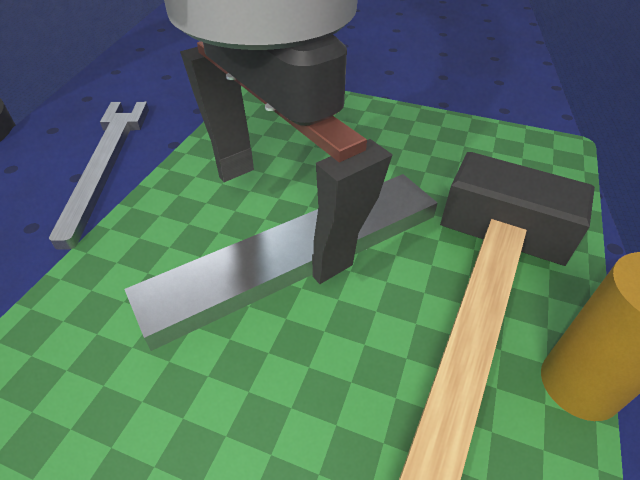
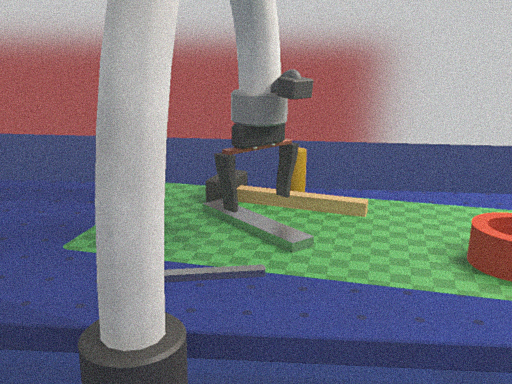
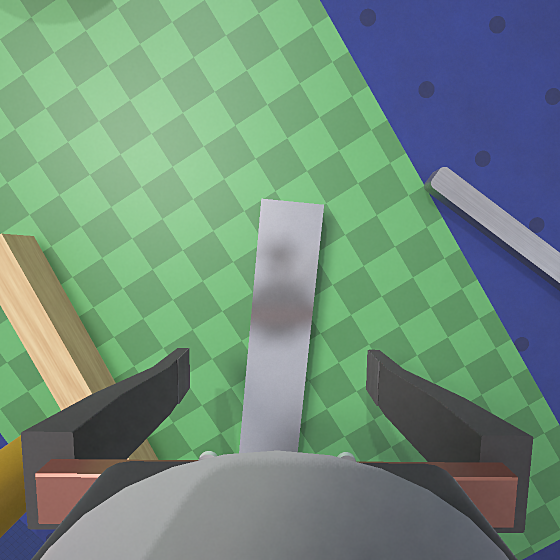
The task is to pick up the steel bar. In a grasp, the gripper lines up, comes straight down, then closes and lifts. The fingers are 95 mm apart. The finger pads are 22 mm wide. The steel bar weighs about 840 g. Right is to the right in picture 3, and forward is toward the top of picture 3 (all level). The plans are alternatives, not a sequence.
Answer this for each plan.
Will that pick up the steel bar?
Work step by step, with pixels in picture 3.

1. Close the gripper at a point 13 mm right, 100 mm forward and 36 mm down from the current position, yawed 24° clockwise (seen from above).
Open fingertips: [230, 160] and [365, 225]
Their height above the table: 4 mm
Way in: clear.
The fingers overlap it by 10 mm from their tips.
They meet a corner or a slope.
That's too steep for friction to hold.
Answer: No.

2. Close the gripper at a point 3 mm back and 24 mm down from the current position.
Open fingertips: [201, 357] and [354, 359]
Their height above the table: 16 mm
Way in: clear.
Between the pads: nothing. They close 3 mm short of it.
Answer: No.

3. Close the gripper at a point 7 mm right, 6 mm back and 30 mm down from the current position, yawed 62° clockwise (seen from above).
Open fingertips: [254, 295] and [321, 421]
Their height above the table: 10 mm
Way in: a finger hits the steel bar at [252, 295].
Answer: No.

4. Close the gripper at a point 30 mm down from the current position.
Open fingertips: [204, 349] and [352, 350]
Their height above the table: 10 mm
Way in: clear.
The fingers overlap it by 4 mm from their tips.
Width at the pads: 39 mm
Once gripped, the pads press on it about 5° from head-on.
Weight: about 840 g
Center of mass: [276, 363], 10 mm horizontally from the middle of where it's gripped
The pads can hold that.
Answer: Yes.

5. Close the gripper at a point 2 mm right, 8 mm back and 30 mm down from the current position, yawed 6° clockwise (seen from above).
Open fingertips: [208, 354] and [354, 371]
Their height above the table: 10 mm
Way in: clear.
The fingers overlap it by 4 mm from their tips.
Width at the pads: 37 mm
Once gripped, the pads press on it head-on.
Weight: about 840 g
Center of mass: [276, 363], 2 mm horizontally from the middle of where it's gripped
The pads can hold that.
Answer: Yes.
